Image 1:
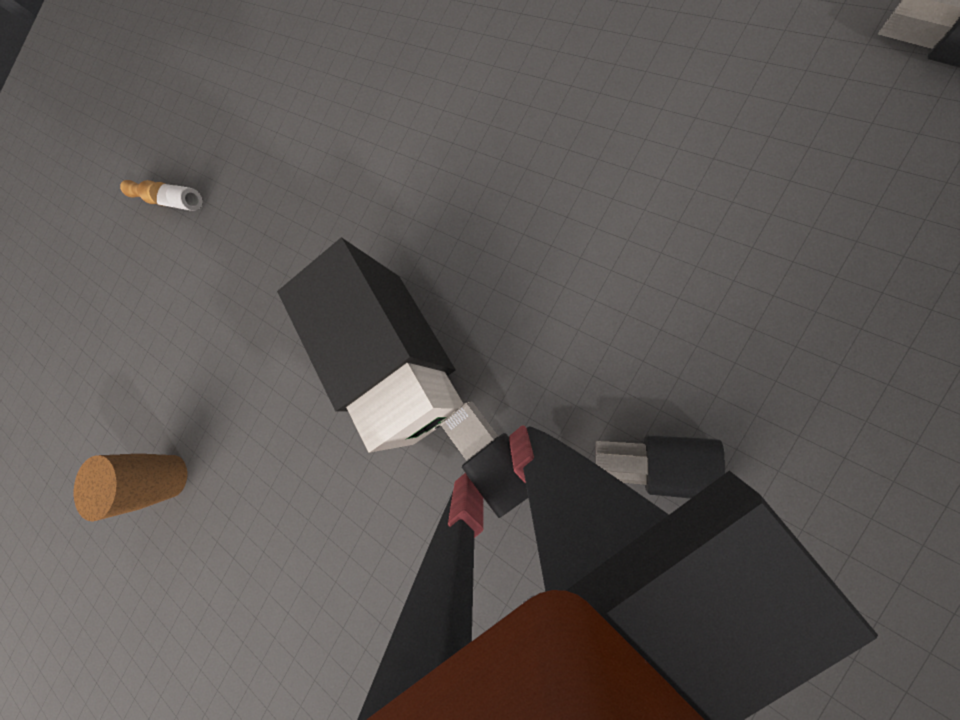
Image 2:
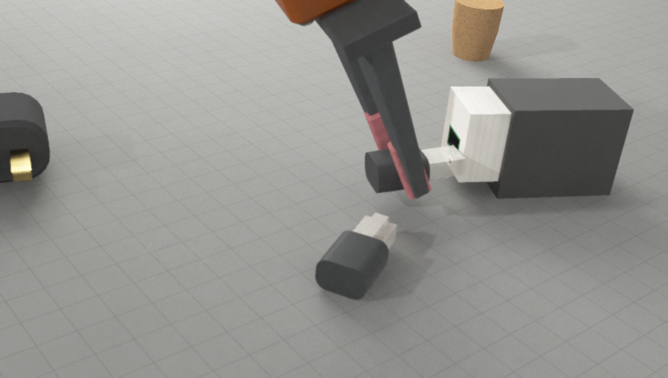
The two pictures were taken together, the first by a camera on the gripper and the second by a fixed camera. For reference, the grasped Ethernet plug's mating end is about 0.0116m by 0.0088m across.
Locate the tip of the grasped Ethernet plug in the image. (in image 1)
[456, 412]
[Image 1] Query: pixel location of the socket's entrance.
[426, 427]
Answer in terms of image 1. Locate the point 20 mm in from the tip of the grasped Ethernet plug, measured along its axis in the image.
[492, 461]
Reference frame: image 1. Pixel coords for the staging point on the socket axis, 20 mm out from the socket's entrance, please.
[456, 481]
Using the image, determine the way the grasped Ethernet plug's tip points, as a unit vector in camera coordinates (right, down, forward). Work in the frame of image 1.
[-0.60, -0.78, 0.19]
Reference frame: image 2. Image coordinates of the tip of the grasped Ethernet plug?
[459, 159]
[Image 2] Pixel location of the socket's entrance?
[453, 141]
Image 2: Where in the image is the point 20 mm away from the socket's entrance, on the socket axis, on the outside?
[404, 142]
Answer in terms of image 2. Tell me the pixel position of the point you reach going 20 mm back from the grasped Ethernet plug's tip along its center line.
[409, 166]
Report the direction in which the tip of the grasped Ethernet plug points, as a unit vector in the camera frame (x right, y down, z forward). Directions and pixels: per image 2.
[0.96, -0.15, 0.23]
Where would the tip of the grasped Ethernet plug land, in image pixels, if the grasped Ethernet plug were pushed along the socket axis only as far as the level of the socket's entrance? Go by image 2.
[461, 159]
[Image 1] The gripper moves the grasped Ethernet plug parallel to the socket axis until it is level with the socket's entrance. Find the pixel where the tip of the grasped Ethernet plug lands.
[454, 410]
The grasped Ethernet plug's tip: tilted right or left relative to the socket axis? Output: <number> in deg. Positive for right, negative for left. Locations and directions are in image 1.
-6
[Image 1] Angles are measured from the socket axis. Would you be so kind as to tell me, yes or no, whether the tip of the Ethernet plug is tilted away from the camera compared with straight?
No
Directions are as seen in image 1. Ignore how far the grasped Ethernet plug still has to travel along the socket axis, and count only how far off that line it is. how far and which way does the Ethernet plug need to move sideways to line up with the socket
11.0 mm left
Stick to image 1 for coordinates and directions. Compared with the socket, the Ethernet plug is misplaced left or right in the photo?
Right
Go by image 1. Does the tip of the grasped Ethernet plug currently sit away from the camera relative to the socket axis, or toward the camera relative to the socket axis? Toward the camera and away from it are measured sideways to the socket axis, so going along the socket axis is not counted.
toward
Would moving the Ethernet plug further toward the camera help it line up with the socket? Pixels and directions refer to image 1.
No
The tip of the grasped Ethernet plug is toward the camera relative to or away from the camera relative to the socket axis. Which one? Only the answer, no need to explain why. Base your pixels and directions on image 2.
toward
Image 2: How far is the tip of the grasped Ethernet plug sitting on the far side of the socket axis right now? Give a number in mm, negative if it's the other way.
-8.7
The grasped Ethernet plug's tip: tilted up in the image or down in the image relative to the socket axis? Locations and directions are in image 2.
up
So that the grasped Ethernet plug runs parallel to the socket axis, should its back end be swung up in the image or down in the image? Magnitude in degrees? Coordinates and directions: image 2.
up, 7°
